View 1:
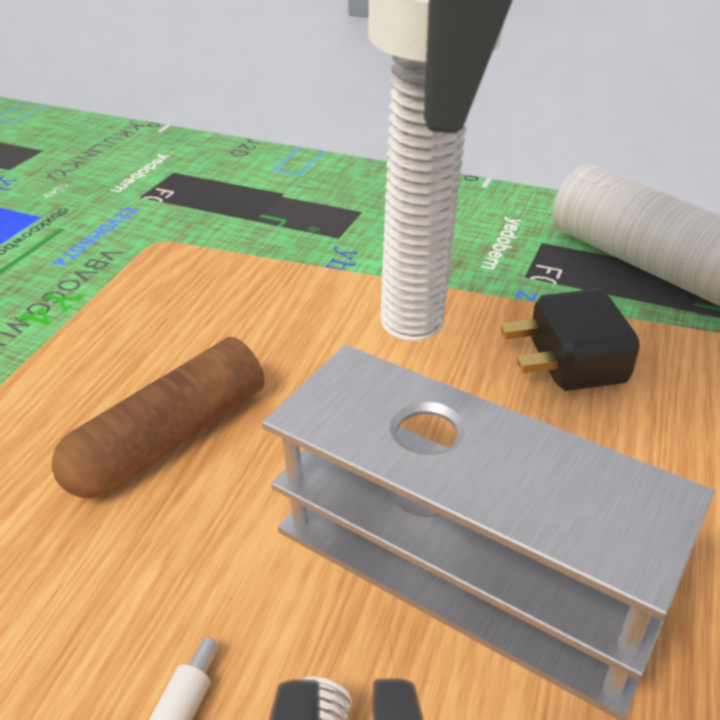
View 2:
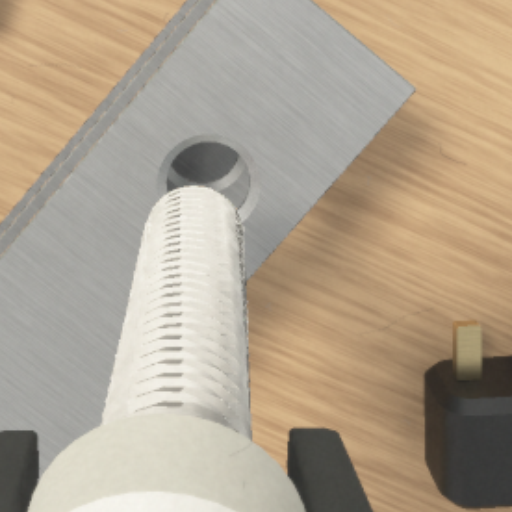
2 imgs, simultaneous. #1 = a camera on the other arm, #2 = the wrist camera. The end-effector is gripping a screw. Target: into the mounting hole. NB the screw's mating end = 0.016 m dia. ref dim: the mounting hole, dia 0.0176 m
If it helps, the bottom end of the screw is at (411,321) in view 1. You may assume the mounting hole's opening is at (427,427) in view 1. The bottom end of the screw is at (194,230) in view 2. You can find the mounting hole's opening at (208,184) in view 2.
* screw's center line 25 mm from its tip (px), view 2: (188,302)
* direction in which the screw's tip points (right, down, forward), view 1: [-0.01, 0.73, 0.68]
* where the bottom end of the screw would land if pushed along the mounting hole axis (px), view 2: (187,157)

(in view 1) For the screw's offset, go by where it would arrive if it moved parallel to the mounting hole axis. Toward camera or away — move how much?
5 mm away from the camera.

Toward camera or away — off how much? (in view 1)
5 mm toward the camera.

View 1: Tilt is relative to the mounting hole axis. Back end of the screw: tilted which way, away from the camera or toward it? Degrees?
Toward the camera, 4°
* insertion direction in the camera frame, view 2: [-0.02, -0.16, 0.99]
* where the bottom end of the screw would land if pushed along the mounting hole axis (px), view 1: (409,440)
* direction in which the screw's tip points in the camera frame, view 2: [0.05, -0.19, 0.98]

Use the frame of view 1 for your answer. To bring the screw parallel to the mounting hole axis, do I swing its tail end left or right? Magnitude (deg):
3° left

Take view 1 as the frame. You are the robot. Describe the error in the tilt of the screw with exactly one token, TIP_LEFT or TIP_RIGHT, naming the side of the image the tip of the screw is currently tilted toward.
TIP_LEFT
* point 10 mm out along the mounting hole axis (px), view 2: (211,200)

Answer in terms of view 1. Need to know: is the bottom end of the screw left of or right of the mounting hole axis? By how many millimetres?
5 mm left

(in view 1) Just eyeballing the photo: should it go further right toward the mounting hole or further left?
It should go further right.
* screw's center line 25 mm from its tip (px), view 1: (418,237)
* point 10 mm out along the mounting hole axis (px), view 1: (428,402)

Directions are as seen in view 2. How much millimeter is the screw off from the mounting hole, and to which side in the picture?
4 mm to the left

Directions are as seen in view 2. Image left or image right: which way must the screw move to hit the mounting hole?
Image right
